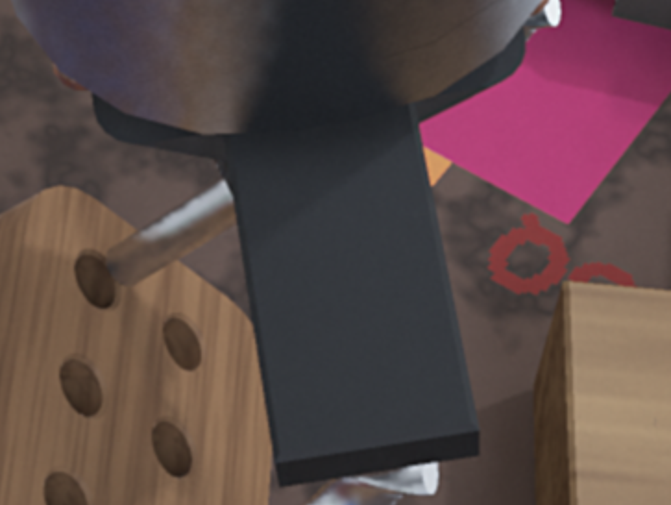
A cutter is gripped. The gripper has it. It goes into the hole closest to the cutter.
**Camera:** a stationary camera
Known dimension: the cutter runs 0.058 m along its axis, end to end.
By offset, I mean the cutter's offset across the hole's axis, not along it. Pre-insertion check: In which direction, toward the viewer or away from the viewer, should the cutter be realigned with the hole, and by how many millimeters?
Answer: Toward the viewer, 3 mm
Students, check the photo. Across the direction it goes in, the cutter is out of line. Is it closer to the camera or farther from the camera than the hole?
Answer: Farther
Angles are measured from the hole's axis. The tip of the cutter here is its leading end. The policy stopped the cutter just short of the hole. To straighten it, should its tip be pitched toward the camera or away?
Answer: Its tip should be pitched toward the camera.
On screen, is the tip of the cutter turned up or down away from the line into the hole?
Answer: down
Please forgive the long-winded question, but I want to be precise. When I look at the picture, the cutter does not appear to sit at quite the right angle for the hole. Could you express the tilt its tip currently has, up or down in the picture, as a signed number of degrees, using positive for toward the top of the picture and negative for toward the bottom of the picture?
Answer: -3°
